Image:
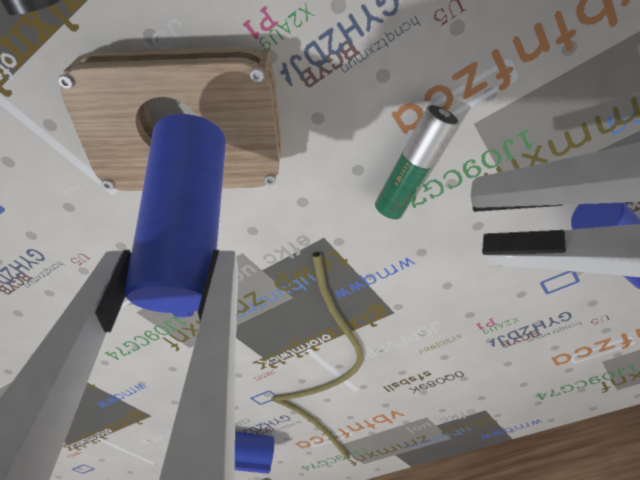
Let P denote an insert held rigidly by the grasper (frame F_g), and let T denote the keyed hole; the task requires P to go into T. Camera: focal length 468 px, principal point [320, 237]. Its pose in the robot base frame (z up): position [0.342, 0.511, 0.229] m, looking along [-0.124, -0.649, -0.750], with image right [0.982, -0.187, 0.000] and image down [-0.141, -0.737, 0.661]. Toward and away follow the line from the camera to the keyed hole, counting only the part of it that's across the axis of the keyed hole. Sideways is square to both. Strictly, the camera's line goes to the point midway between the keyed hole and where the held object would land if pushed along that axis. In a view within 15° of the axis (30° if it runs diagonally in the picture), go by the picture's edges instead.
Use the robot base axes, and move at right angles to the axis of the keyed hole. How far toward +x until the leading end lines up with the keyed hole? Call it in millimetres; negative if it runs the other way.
-18.2

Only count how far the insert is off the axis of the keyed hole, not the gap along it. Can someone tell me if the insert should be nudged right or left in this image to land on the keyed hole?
It should be nudged left.

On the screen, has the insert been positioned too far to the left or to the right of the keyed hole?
It has been positioned too far to the right.

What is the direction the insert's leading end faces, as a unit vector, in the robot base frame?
[0.04, 0.36, -0.93]

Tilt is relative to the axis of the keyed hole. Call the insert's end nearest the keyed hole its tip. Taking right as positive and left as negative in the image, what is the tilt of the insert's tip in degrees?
-12°

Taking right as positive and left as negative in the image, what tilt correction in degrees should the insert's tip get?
12°

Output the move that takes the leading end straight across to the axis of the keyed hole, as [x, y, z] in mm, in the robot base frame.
[-18.2, -5.6, 0.0]

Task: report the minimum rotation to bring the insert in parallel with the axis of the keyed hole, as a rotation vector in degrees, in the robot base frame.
[-21, 2, 0]

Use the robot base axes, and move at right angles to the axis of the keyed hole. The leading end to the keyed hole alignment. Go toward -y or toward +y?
-y

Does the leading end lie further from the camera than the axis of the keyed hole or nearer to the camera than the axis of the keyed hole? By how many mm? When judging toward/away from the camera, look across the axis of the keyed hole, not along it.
Nearer, 16.4 mm

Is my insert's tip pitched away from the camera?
No.

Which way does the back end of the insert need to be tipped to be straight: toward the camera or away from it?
The back end needs to be tipped toward the camera.

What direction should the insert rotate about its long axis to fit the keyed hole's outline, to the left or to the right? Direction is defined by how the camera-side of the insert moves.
Left

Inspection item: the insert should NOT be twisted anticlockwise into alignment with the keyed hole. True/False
False

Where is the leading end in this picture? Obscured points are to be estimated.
[190, 136]

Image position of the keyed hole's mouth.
[169, 127]

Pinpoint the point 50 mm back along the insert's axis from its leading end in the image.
[177, 239]

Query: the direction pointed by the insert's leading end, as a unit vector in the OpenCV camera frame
[-0.03, -0.89, 0.46]

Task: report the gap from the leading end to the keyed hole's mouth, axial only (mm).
24.2 mm

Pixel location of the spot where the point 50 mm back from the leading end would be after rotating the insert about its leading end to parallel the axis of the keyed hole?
[160, 207]

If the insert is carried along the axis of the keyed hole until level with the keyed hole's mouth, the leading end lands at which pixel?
[201, 110]

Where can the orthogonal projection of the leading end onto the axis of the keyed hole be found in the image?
[155, 154]
